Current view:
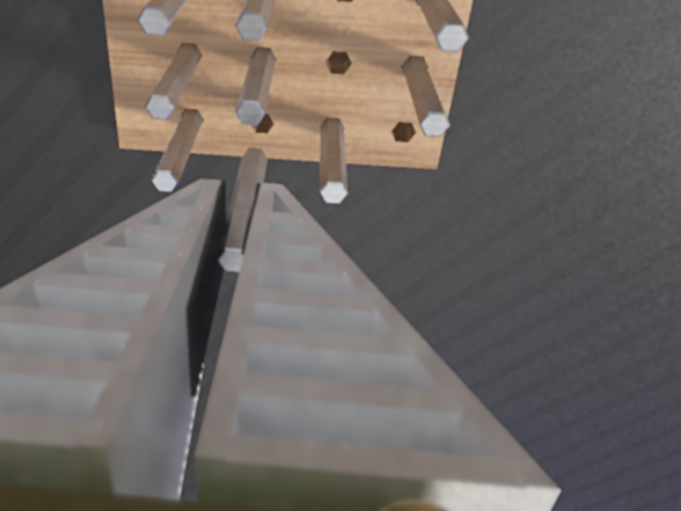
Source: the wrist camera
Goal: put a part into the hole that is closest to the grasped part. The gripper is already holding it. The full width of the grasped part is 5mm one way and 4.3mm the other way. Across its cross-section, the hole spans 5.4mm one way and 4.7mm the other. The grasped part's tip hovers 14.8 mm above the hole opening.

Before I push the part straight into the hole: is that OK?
Yes. It's lined up and straight, so push it straight in.
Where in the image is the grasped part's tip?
(254, 157)
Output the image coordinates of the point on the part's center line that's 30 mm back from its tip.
(235, 252)
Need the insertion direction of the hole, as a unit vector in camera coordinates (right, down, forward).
[0.08, -0.54, 0.84]
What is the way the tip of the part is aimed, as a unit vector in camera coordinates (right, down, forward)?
[0.08, -0.54, 0.84]
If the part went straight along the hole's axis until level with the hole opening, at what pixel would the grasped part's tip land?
(261, 123)
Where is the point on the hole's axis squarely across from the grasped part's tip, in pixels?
(254, 156)
